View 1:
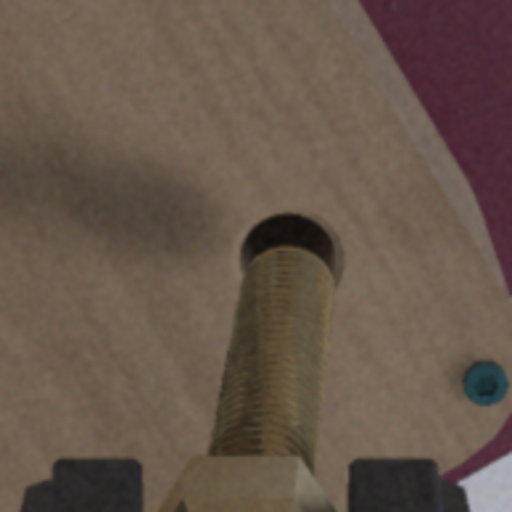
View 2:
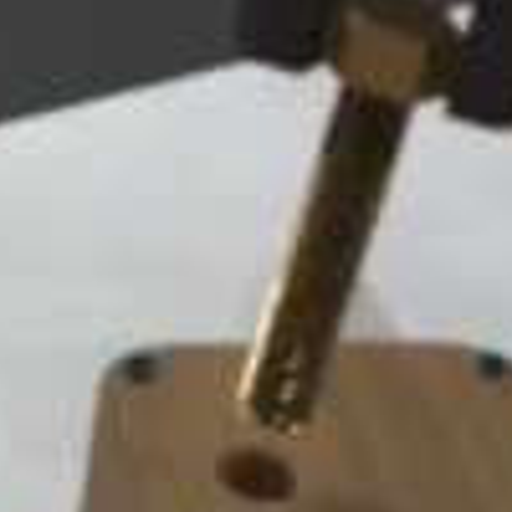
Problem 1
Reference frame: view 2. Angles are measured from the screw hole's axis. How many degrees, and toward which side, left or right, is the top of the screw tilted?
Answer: 6 degrees, right
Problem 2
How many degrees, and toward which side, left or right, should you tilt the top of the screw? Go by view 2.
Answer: 6 degrees, left
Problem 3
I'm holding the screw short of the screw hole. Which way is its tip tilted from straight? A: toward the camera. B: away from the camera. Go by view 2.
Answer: A
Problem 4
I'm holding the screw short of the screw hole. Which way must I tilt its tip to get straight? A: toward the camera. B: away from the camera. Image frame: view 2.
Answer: B
